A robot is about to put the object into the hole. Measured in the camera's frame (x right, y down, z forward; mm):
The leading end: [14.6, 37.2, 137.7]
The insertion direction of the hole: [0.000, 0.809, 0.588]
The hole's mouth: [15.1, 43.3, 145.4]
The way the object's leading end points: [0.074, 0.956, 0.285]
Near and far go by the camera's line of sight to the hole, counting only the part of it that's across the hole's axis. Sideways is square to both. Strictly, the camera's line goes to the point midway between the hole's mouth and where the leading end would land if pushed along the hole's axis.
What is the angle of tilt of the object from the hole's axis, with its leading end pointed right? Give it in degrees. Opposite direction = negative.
7
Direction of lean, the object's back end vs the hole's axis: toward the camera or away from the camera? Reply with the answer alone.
away
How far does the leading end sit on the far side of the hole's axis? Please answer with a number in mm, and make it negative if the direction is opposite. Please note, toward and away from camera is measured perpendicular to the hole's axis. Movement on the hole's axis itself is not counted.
-2.7
